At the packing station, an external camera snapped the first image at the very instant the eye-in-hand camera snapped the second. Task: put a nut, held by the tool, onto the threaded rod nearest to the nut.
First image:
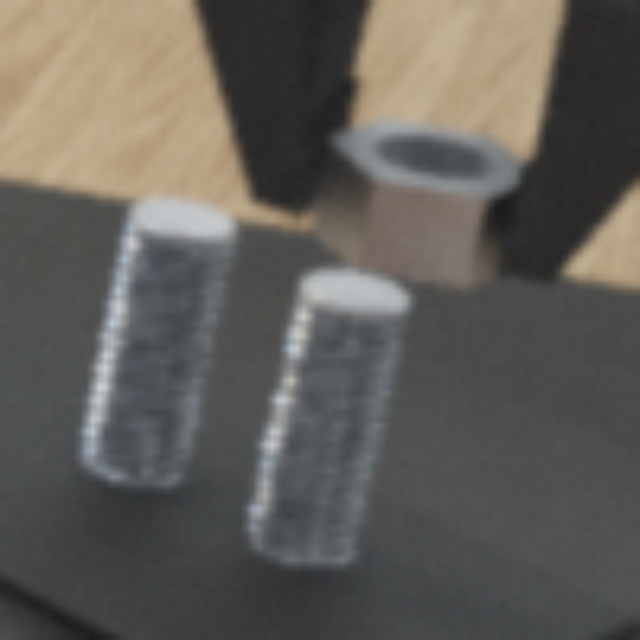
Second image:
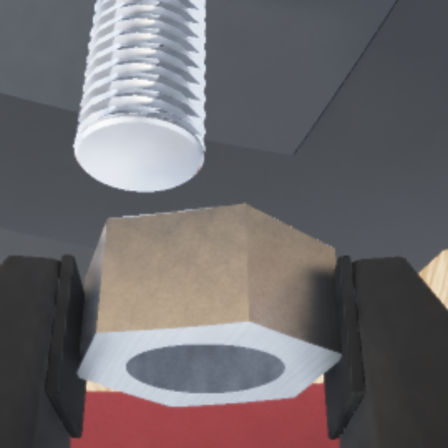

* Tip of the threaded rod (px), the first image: (356, 291)
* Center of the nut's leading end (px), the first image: (413, 247)
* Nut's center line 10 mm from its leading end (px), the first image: (428, 181)
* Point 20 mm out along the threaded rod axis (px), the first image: (385, 160)
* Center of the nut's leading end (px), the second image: (206, 263)
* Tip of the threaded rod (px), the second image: (138, 158)
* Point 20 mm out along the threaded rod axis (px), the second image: (127, 310)
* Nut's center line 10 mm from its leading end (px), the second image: (205, 341)
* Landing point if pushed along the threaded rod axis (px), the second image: (206, 187)
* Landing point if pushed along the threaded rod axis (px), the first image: (397, 319)
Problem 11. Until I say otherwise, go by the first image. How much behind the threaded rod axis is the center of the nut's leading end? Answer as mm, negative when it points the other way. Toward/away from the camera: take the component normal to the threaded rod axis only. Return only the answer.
-7.8
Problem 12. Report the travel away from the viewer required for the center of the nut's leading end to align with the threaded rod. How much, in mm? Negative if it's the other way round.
+7.8
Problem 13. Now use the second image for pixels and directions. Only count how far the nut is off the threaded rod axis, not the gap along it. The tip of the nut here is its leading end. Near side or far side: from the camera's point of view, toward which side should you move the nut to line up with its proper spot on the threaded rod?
Near side
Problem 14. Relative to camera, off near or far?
Far
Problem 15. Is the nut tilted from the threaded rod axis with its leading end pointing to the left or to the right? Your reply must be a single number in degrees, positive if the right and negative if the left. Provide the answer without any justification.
0
